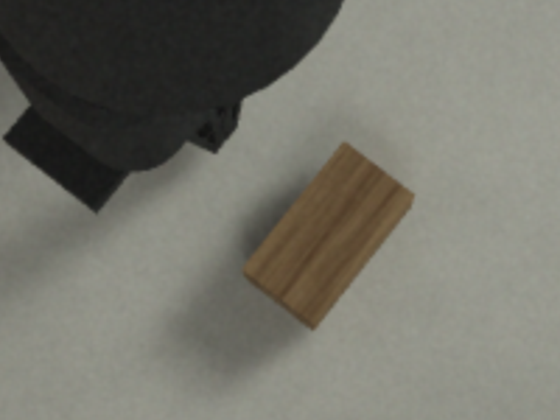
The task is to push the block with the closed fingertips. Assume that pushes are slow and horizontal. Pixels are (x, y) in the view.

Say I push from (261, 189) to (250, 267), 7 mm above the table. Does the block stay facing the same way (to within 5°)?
No.
